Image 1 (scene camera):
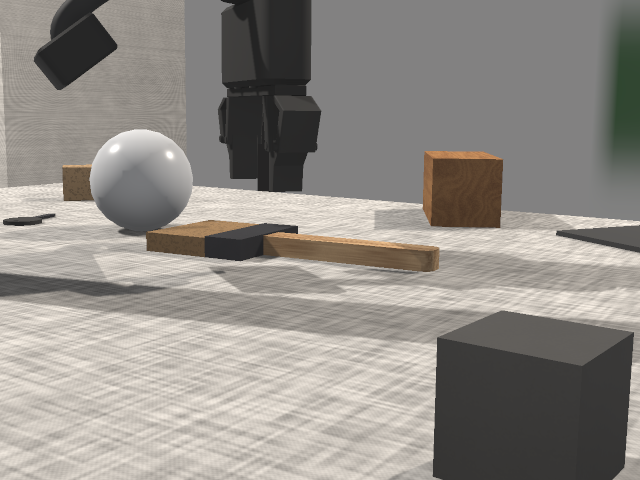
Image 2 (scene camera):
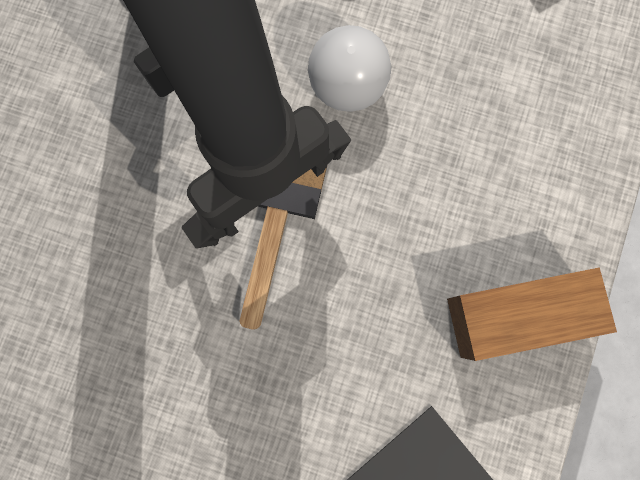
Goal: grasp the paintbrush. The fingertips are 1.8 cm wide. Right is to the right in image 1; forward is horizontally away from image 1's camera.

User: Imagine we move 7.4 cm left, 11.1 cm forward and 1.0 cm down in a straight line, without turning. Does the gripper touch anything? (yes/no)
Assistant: yes
